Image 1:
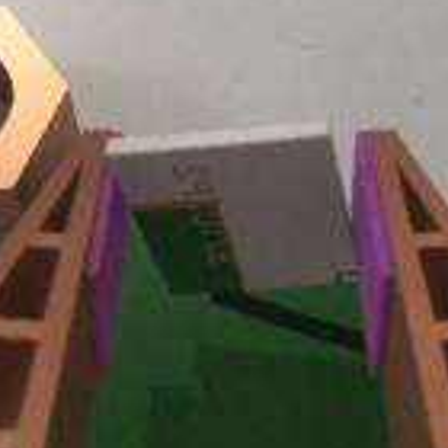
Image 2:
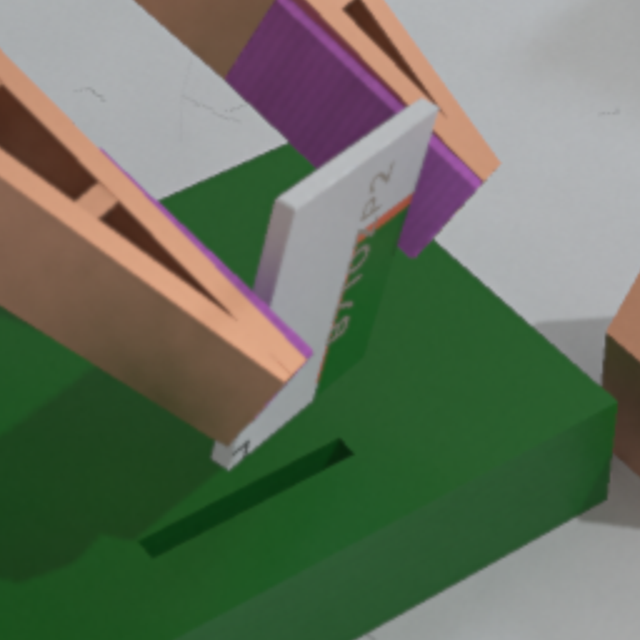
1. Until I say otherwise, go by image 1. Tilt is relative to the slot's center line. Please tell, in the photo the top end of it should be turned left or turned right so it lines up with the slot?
right

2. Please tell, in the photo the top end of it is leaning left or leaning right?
left

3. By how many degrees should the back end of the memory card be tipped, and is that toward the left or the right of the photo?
11.3°, toward the right.

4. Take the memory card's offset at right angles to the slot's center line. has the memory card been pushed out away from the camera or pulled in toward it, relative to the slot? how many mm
pushed out away from the camera, 2 mm

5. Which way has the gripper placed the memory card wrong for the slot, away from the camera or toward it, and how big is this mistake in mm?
Away from the camera, 2 mm.

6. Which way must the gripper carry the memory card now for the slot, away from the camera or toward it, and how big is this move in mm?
Toward the camera, 2 mm.

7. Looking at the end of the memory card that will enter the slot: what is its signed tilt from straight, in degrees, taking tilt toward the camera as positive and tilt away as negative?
8.3°

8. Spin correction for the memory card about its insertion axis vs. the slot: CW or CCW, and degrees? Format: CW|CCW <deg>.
CW 20.8

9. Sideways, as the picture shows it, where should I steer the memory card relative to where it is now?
Further right
